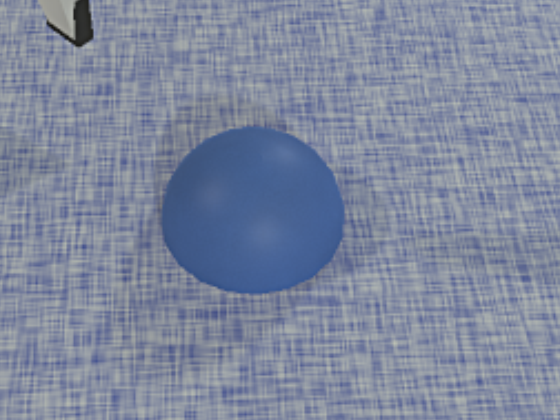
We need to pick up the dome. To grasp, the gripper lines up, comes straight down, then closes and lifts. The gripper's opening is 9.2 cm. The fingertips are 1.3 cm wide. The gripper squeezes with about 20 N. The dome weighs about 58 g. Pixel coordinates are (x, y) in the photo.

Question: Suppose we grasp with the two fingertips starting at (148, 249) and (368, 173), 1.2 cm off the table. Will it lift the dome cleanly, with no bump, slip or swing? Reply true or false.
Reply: true
